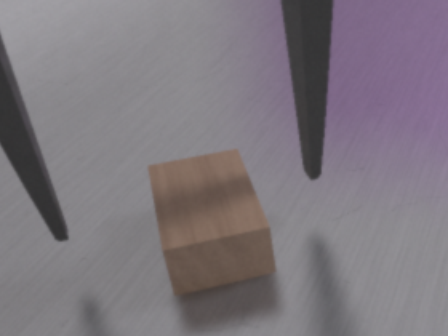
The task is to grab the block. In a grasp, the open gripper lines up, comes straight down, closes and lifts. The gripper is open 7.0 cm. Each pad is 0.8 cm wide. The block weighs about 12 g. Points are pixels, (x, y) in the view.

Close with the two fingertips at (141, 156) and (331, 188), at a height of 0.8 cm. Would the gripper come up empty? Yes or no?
Yes
